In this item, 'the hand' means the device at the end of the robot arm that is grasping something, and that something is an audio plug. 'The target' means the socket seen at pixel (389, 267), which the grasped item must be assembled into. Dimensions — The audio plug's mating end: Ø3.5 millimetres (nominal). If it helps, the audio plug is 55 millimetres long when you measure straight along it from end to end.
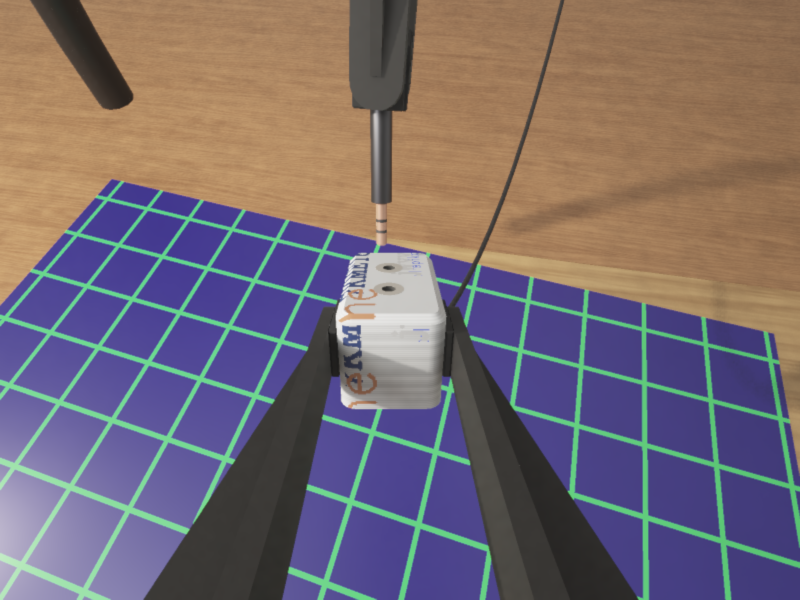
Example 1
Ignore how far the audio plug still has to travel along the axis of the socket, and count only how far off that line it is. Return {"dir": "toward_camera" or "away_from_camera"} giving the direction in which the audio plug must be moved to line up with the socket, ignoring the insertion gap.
{"dir": "toward_camera"}
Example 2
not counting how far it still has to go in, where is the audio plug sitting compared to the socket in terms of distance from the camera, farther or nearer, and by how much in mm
farther, 8.1 mm
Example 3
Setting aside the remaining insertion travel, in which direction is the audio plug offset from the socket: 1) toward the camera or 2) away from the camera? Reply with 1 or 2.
2
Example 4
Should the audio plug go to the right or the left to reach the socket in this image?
The right
